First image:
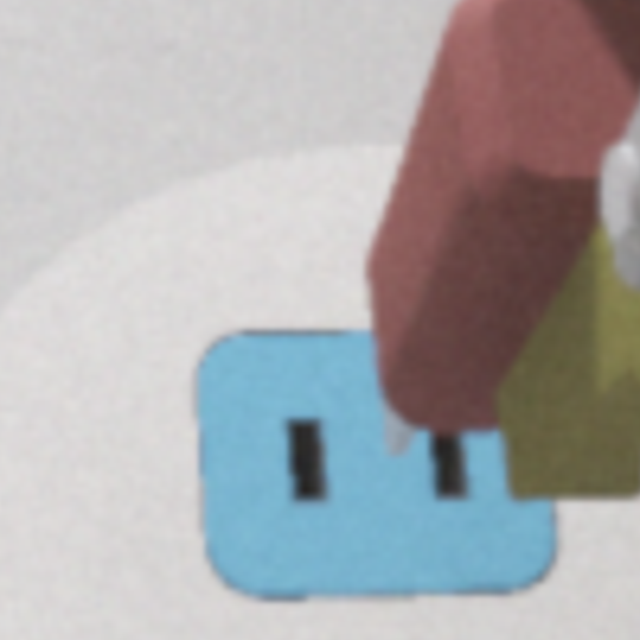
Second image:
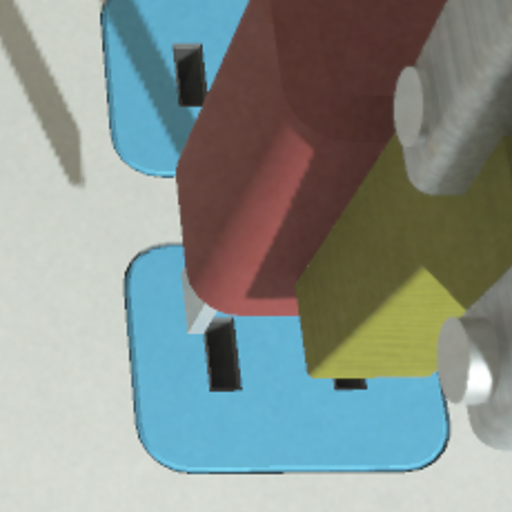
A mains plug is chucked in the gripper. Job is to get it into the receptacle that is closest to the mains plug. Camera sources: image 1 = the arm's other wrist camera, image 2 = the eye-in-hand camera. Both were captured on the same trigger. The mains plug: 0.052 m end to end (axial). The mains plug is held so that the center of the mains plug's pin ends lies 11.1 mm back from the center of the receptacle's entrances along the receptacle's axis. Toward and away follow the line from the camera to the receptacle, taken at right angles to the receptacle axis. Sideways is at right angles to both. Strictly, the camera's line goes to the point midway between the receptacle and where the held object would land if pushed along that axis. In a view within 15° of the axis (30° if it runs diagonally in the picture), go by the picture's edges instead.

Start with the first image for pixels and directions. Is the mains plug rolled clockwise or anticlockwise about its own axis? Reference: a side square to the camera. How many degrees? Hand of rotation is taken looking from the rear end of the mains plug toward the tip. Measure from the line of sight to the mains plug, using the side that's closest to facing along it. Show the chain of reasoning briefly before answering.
Across its tip, its midline runs from (382, 422) to (548, 418)
Square to the camera, that would run from (391, 378) to (540, 462)
So it's rolled about 33° anticlockwise
=> 33° anticlockwise
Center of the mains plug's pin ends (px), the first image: (466, 420)
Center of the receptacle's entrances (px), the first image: (378, 459)
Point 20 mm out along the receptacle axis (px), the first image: (426, 367)
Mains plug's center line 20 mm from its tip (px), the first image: (524, 316)
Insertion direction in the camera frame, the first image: [0.02, 0.40, 0.92]
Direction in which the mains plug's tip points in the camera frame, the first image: [0.03, 0.41, 0.91]
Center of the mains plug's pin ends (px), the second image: (257, 304)
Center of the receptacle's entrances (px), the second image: (283, 353)
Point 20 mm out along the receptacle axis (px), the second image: (339, 275)
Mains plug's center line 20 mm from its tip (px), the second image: (316, 215)
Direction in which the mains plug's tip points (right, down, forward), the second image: [-0.01, 0.40, 0.92]
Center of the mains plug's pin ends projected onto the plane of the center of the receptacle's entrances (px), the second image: (231, 345)
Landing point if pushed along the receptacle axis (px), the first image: (437, 468)
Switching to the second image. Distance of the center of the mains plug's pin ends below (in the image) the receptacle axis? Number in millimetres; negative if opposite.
-0.9
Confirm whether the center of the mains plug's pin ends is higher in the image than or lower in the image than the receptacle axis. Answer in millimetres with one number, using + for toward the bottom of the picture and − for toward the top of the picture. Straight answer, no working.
-0.9
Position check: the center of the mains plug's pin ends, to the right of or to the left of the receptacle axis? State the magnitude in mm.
5.2 mm left
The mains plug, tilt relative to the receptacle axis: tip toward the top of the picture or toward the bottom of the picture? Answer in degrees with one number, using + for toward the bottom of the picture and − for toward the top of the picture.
0
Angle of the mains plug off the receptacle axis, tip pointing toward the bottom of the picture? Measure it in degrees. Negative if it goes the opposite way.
0
